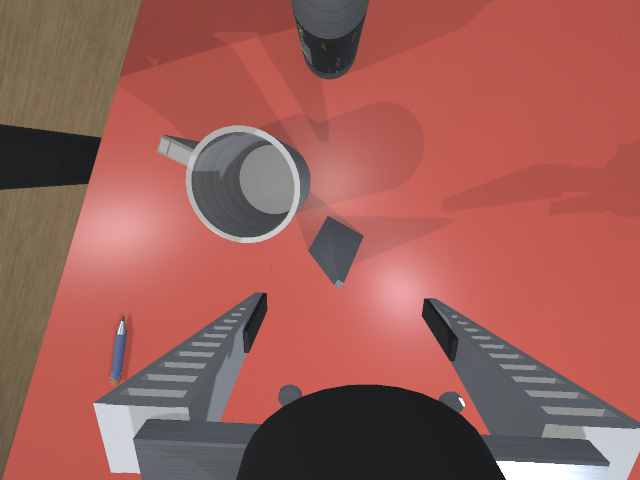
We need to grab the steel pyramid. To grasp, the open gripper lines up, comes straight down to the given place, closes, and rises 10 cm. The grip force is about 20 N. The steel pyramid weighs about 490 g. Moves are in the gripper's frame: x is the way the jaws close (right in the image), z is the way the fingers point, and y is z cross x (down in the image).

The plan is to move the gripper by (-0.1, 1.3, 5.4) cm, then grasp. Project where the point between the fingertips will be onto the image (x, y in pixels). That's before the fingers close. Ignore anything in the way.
(337, 283)

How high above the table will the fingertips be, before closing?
7.7 cm

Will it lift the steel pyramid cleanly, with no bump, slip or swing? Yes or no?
No

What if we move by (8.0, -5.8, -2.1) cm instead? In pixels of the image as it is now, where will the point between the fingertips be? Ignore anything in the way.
(559, 202)

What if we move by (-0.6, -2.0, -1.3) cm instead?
(333, 278)

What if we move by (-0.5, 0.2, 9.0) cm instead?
(332, 254)

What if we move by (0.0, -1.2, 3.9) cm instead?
(341, 258)

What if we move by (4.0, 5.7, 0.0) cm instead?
(409, 394)

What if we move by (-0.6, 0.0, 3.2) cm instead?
(331, 279)

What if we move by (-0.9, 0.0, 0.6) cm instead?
(326, 298)

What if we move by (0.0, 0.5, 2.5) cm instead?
(341, 291)
